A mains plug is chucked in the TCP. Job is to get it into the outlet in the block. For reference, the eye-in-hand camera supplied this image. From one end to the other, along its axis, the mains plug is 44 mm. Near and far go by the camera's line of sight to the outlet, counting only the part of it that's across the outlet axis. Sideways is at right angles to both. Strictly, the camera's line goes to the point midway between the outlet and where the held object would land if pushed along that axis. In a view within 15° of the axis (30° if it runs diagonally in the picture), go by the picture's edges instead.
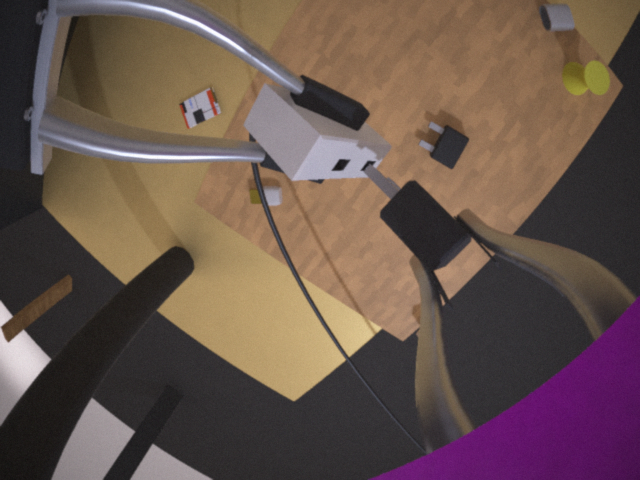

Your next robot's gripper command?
Swing the mains plug's rear end 3° away from the viewer, pivoting on its tip. Roll it 15° anticlockwise, as seen from its rear end. Shift the mains plug 3.7 mm to the left and 1.0 mm away from the viewer. Then guide it straight in.
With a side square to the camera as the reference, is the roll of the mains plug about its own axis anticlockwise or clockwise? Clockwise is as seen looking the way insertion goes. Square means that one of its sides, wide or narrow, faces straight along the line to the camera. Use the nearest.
Anticlockwise
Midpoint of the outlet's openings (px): (355, 165)
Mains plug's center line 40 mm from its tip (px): (448, 246)
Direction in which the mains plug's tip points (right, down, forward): [-0.59, -0.72, 0.37]
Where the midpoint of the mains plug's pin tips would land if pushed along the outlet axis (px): (361, 158)
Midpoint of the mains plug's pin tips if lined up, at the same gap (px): (372, 182)
